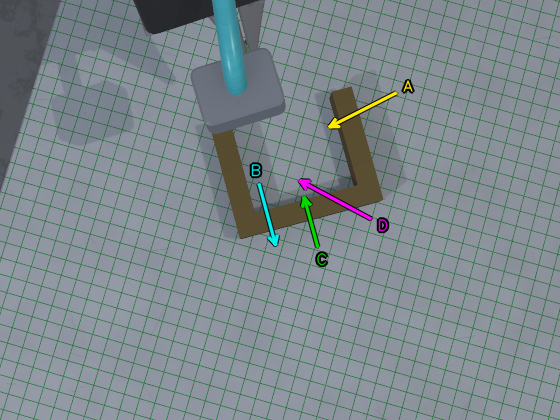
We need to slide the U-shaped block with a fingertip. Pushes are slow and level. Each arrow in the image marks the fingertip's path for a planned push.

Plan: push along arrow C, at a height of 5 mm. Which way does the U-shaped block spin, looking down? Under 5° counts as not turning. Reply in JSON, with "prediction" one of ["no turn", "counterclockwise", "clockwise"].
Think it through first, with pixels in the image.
The push goes from (317, 246) to (304, 197).
In the image, it goes mostly up.
The center of mass is at (299, 178).
The push's line passes through the center of mass.
Pushing up, through the center of mass, slides it with almost no turn.
Answer: {"prediction": "no turn"}
